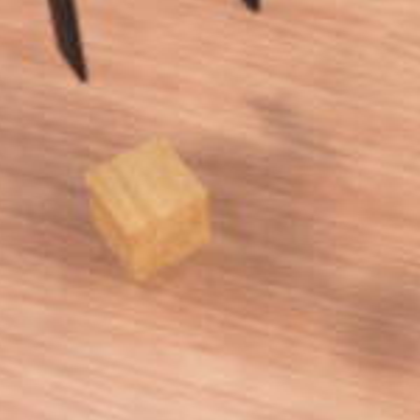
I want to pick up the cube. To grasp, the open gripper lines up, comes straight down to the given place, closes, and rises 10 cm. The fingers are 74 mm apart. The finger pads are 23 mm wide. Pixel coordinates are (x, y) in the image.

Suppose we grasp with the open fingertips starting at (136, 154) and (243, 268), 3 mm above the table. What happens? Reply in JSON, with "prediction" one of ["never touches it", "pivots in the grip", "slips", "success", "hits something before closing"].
{"prediction": "success"}
